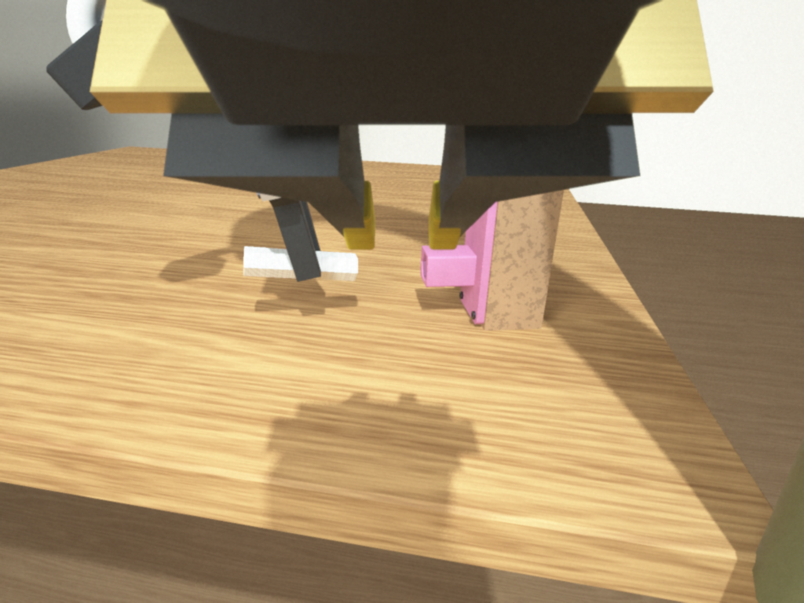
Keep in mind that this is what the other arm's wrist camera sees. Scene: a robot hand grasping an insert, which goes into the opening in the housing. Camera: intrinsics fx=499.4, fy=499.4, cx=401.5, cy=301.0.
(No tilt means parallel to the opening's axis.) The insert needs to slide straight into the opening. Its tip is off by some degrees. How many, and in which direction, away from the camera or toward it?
10 degrees, away from the camera.
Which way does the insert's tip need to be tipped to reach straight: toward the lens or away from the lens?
Toward the lens, by 10°.
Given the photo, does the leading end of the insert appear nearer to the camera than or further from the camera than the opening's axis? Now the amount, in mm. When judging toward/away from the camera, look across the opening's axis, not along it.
Hard to tell from this view: probably between 8.0 mm nearer and 8.0 mm further. A closer look or another angle would help.
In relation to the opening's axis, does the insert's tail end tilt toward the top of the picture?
Yes
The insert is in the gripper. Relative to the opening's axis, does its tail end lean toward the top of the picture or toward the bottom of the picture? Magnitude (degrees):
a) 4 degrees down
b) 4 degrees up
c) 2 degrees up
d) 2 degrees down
b
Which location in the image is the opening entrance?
(424, 266)
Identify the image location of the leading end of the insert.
(354, 267)
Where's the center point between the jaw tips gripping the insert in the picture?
(310, 267)
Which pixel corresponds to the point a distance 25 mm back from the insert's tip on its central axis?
(316, 265)
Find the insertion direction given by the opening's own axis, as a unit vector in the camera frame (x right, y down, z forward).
[0.99, -0.03, 0.14]
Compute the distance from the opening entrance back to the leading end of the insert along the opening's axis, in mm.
46.3
